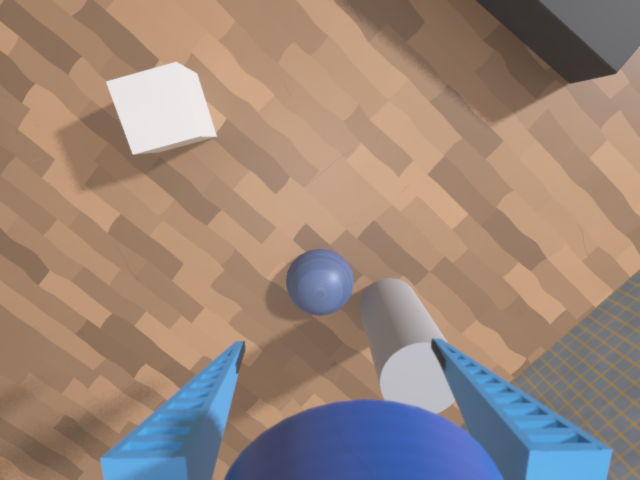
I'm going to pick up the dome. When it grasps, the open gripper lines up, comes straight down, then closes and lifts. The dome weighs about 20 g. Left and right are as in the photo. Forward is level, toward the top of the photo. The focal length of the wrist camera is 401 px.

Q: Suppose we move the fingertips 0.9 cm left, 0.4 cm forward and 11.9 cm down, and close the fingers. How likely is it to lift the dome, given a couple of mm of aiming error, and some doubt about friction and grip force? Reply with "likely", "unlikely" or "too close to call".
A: unlikely

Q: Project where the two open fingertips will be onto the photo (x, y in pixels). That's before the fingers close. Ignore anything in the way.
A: (259, 257) and (371, 256)

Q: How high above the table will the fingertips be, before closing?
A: 0.9 cm

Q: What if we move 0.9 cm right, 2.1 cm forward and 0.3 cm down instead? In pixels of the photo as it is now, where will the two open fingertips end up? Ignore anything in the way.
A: (266, 296) and (454, 294)

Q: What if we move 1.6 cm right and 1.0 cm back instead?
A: (283, 365) and (466, 362)

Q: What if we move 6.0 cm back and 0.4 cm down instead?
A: (252, 456) and (420, 453)

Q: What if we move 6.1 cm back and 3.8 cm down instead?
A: (261, 410) and (404, 407)

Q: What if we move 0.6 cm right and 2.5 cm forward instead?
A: (256, 289) and (449, 287)

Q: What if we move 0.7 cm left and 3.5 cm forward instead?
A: (223, 268) and (418, 266)

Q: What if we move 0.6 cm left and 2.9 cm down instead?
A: (243, 316) and (402, 314)
